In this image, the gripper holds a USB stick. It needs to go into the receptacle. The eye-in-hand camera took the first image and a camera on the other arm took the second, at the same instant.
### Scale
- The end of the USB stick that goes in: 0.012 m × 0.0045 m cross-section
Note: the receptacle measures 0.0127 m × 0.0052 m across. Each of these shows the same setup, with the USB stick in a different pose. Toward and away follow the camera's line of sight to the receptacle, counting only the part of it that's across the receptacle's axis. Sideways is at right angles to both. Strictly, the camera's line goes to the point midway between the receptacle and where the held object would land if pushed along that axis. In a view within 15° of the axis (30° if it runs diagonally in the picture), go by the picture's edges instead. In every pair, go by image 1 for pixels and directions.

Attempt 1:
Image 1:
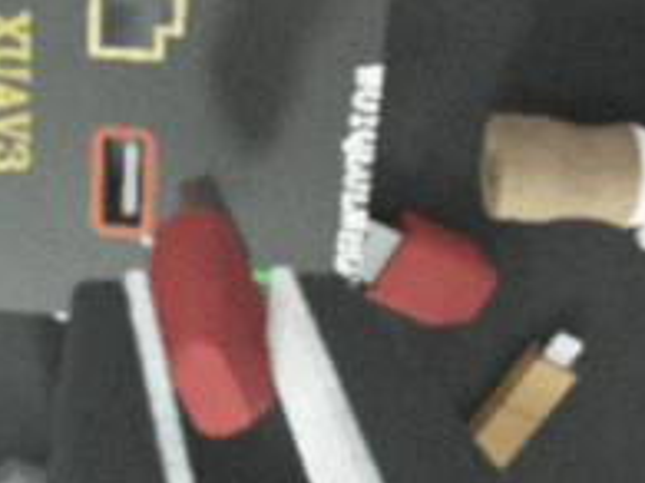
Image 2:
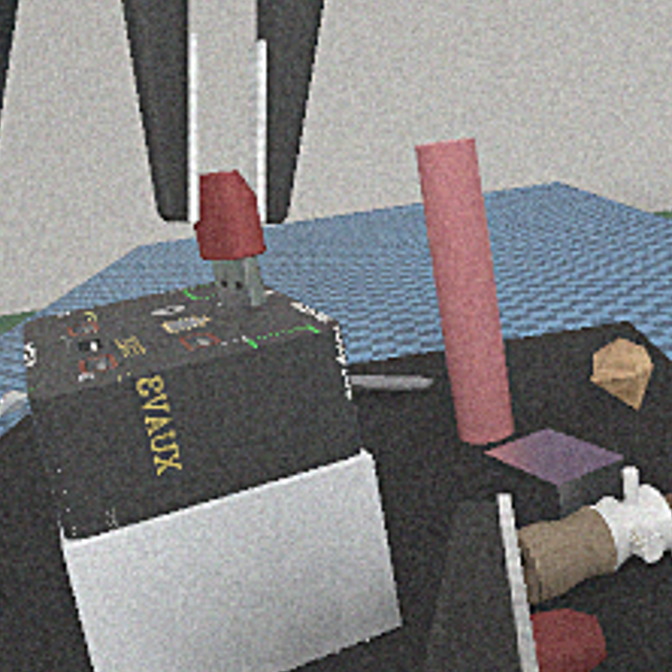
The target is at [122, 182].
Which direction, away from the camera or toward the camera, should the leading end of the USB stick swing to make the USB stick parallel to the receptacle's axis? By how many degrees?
0°
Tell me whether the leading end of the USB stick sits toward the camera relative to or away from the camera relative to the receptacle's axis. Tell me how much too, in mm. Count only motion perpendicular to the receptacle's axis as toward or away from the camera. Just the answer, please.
0.0 mm
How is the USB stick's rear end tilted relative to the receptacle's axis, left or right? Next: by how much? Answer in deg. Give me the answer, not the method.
0°

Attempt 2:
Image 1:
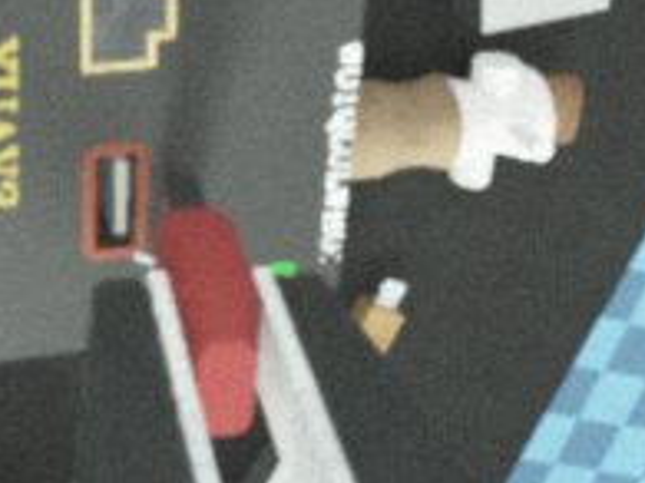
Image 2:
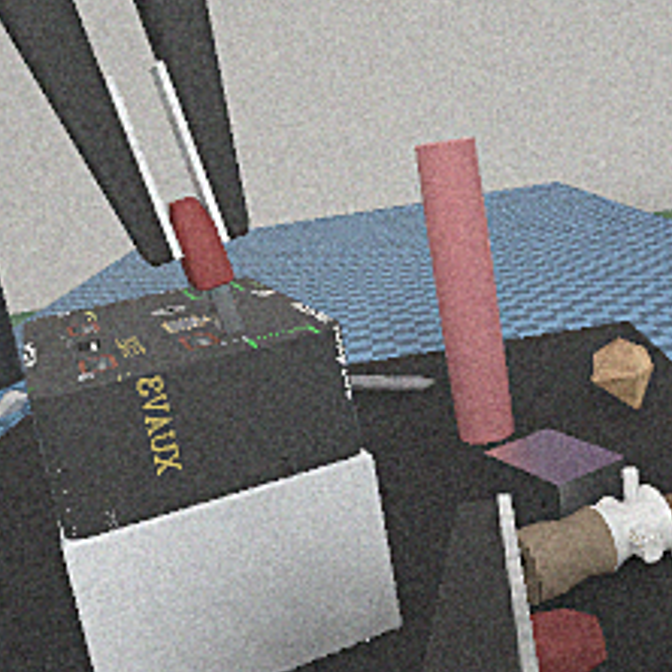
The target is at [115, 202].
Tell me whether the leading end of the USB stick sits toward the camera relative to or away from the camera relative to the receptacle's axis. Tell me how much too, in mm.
away, 5.4 mm
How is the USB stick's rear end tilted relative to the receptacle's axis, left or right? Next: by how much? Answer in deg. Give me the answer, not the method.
left, 8°
